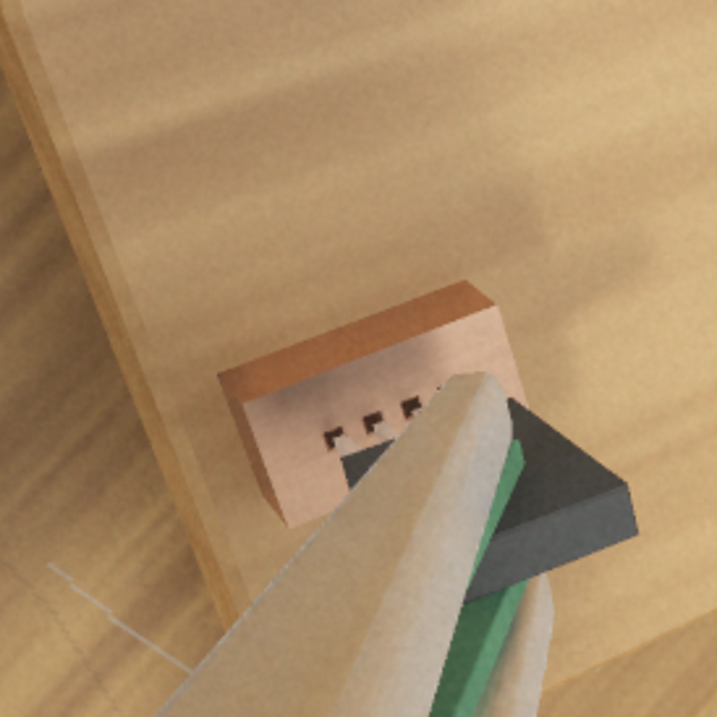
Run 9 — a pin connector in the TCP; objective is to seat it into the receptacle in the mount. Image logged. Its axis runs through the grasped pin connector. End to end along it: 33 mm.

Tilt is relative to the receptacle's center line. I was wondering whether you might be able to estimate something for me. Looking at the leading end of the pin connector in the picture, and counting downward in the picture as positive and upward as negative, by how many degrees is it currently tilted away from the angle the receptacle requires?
+2°

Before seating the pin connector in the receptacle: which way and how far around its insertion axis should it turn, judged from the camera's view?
counterclockwise 4°

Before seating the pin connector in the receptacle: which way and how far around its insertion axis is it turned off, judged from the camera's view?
clockwise 4°
